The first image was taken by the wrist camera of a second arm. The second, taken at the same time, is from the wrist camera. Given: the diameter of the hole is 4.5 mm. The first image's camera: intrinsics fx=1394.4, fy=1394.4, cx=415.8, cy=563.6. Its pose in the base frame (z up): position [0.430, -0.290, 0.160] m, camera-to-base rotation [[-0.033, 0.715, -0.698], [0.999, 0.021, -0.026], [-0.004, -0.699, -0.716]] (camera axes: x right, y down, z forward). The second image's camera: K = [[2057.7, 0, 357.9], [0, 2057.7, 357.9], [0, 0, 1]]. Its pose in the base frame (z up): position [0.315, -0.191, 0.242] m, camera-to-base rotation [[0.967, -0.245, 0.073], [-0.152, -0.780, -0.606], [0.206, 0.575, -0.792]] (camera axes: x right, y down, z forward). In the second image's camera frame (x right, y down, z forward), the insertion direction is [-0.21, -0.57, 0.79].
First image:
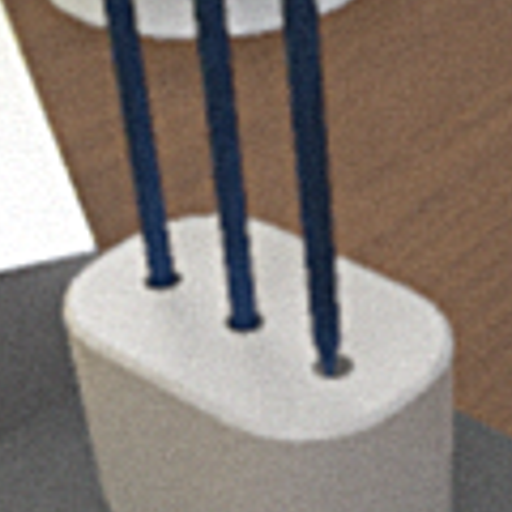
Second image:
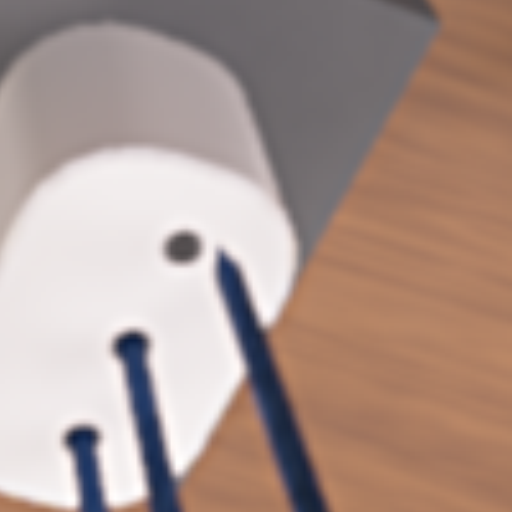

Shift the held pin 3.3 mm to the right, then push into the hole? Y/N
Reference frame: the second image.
No. That move goes the wrong way. Move the held pin 3.3 mm to the left. Then push it straight in.
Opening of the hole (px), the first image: [332, 366]
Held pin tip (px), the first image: [329, 377]
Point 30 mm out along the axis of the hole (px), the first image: [316, 89]
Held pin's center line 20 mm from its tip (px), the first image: [315, 204]
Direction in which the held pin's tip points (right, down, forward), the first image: [0.02, 0.67, 0.74]
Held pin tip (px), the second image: [218, 246]
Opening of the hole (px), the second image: [183, 248]
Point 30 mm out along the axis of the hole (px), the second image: [231, 433]
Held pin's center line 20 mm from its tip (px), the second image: [259, 364]
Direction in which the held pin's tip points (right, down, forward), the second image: [-0.24, -0.58, 0.78]
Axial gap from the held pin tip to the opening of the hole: 1.2 mm
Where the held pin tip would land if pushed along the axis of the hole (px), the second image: [216, 239]
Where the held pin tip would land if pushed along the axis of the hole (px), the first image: [330, 386]
